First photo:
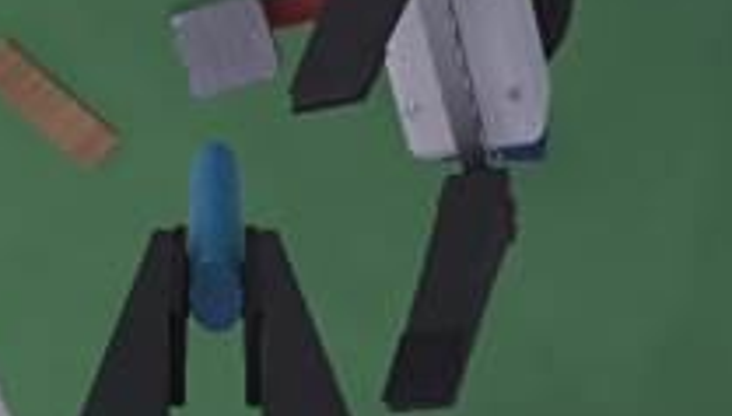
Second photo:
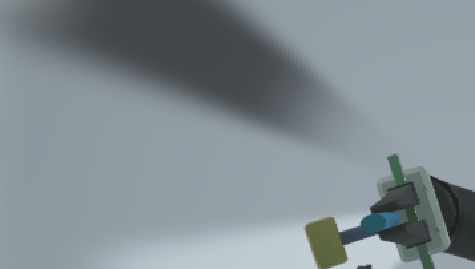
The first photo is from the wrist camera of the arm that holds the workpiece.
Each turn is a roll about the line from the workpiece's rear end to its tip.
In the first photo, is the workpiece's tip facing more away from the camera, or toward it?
away
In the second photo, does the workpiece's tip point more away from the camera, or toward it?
toward
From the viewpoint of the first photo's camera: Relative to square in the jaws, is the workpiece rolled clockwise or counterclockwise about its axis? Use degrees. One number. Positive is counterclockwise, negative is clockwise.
+4.9
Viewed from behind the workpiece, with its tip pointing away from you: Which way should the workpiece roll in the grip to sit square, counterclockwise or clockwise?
clockwise
